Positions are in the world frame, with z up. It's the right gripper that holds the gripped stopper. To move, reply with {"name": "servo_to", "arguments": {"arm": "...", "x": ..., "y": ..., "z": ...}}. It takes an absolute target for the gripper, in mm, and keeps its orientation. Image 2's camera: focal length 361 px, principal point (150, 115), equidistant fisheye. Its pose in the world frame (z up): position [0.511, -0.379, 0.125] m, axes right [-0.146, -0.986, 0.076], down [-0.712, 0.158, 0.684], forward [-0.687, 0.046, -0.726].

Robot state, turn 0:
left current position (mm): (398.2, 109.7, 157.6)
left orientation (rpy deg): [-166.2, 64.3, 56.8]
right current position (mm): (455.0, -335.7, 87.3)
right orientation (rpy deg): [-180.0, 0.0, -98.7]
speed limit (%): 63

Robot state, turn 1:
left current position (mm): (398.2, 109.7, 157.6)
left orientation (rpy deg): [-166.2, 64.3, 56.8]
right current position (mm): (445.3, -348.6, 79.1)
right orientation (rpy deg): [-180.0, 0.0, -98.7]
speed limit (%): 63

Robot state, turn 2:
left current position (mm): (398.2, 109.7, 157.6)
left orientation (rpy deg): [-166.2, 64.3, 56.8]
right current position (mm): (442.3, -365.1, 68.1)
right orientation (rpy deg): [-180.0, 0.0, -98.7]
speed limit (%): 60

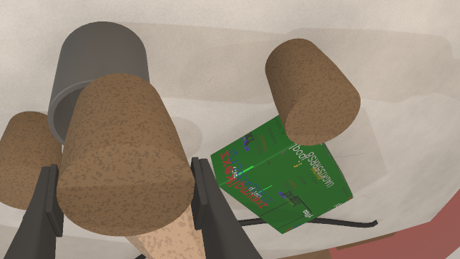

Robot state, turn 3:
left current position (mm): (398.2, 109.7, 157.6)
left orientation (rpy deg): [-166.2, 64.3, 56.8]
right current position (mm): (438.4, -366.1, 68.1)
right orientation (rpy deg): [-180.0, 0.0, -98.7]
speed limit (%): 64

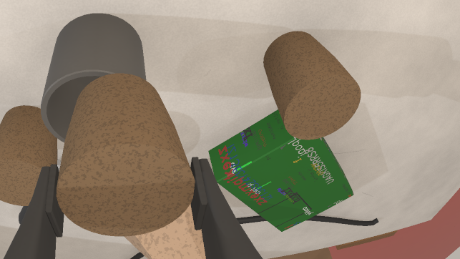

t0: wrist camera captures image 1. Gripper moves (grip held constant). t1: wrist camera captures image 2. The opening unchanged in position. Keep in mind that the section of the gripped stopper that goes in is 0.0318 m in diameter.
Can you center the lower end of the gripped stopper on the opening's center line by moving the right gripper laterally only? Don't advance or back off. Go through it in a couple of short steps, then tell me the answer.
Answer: Now at (438.4, -366.1, 68.1)
Move by (-2.6, 8.6, 0.0)
x: 438.4 - 2.6 = 435.8
y: -366.1 + 8.6 = -357.5
z: 68.1 + 0.0 = 68.1
So: {"name": "servo_to", "arguments": {"arm": "right", "x": 435.8, "y": -357.5, "z": 68.1}}
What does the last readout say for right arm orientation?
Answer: [-180.0, 0.0, -98.7]
